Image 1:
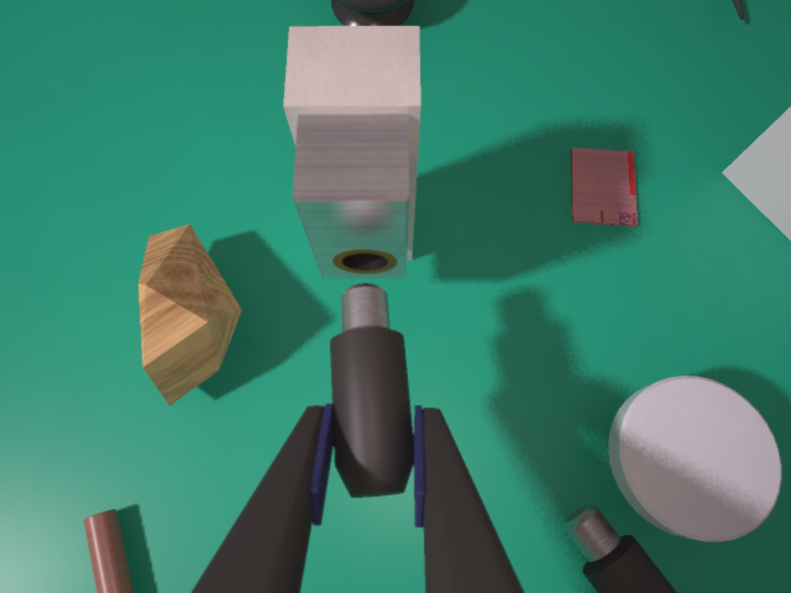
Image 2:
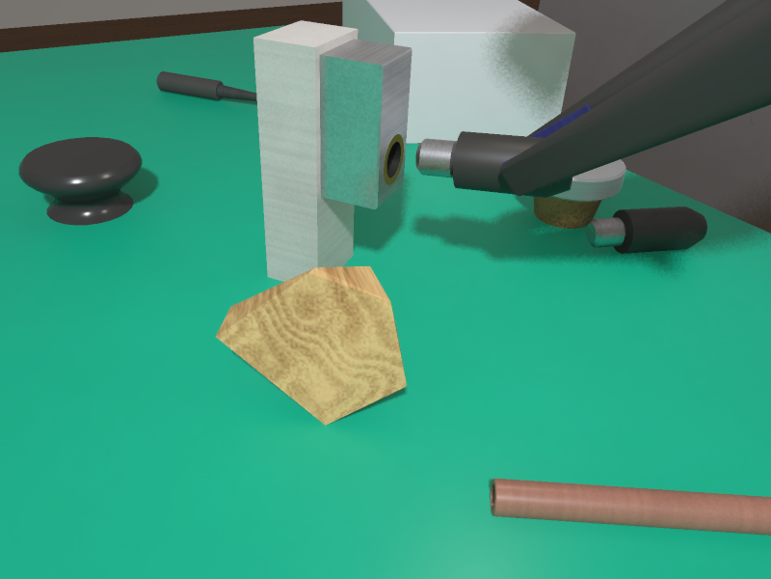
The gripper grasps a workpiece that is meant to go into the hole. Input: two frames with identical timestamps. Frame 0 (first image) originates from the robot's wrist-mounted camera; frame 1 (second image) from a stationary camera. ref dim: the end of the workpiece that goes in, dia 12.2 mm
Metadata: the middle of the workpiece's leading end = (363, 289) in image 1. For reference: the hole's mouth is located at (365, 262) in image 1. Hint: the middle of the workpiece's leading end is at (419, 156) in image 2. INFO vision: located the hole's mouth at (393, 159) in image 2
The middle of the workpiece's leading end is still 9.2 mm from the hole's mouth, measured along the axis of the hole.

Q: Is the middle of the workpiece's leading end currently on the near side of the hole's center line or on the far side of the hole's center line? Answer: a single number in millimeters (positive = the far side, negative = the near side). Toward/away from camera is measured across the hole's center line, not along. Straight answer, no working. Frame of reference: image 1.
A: -3
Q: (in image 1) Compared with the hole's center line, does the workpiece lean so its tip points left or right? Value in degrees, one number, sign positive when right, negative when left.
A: -4
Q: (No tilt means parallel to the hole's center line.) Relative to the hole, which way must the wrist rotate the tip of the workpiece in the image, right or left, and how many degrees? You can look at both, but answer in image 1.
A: Right, 4 degrees
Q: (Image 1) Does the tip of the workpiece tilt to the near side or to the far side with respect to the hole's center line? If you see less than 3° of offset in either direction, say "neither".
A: Far side
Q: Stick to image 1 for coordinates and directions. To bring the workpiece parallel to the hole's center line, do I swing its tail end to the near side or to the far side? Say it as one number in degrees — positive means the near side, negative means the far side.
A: -5
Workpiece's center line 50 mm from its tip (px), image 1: (377, 491)
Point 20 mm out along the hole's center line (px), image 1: (363, 333)
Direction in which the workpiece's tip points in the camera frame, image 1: [-0.08, -0.92, 0.39]
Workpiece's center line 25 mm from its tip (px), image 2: (492, 163)
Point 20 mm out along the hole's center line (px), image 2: (448, 171)
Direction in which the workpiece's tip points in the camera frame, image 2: [-0.95, -0.15, 0.29]
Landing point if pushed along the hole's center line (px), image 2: (394, 151)
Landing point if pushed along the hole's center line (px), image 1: (364, 257)
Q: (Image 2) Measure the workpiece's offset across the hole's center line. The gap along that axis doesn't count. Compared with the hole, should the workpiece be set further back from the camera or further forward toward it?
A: Further back
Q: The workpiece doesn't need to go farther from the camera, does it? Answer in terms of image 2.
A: Yes, it does.
